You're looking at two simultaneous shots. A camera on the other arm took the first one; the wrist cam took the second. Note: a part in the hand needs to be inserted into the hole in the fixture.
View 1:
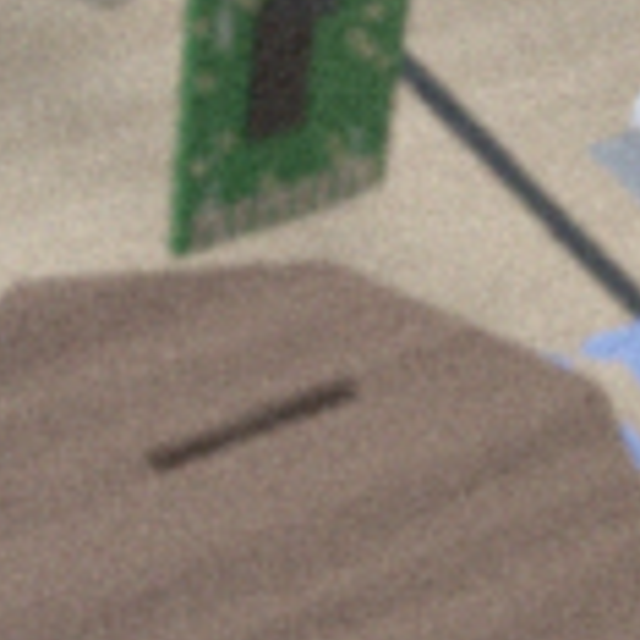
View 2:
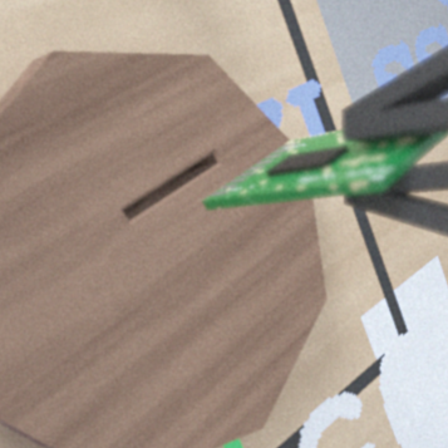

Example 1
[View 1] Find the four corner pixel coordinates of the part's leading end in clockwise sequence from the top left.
(166, 251), (373, 181), (385, 191), (177, 262)
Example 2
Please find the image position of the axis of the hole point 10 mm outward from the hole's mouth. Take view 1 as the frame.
(266, 332)
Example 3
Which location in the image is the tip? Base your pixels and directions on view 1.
(277, 221)
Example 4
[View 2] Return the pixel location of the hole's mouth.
(174, 185)
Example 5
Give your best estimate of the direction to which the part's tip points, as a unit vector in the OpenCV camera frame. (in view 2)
[-0.73, 0.04, 0.68]
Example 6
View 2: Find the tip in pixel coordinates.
(250, 173)
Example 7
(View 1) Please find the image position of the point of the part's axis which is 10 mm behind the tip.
(288, 117)
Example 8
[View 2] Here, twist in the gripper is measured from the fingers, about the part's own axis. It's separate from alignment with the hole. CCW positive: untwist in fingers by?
-30°
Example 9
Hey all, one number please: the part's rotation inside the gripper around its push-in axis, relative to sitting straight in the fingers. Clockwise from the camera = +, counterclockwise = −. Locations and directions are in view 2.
-30°
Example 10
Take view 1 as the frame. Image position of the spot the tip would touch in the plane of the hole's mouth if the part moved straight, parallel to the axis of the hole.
(257, 423)
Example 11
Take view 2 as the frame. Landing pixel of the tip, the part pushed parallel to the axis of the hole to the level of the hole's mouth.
(174, 185)
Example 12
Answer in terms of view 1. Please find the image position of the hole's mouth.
(256, 423)
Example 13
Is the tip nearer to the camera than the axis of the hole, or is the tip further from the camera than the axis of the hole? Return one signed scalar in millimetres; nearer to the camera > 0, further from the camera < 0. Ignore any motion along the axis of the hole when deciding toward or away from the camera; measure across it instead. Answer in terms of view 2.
0.0
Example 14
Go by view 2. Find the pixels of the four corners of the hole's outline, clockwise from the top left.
(124, 209), (214, 152), (219, 163), (130, 221)
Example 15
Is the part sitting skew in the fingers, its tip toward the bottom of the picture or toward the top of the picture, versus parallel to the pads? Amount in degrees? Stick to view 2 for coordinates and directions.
down, 1°
